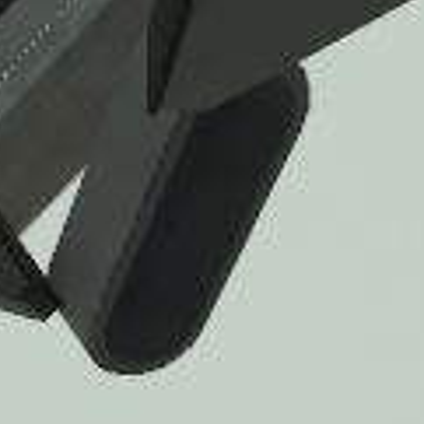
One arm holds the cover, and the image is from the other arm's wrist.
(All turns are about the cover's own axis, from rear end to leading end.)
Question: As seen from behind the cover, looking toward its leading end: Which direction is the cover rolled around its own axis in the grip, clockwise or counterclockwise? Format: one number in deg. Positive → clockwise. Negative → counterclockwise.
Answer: 27
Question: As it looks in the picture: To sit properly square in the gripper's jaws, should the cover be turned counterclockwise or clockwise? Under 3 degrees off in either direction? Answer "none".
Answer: Clockwise
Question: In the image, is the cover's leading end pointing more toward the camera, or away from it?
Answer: Toward
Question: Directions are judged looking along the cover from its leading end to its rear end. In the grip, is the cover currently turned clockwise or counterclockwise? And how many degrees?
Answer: 27 degrees counterclockwise
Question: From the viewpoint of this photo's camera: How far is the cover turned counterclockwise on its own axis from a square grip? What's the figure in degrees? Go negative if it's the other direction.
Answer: 27
